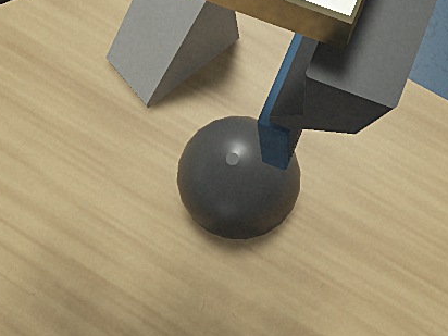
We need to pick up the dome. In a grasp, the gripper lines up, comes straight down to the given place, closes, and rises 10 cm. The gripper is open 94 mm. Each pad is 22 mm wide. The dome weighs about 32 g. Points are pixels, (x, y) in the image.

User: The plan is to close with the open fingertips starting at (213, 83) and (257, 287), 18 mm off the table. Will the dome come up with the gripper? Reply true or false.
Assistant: false
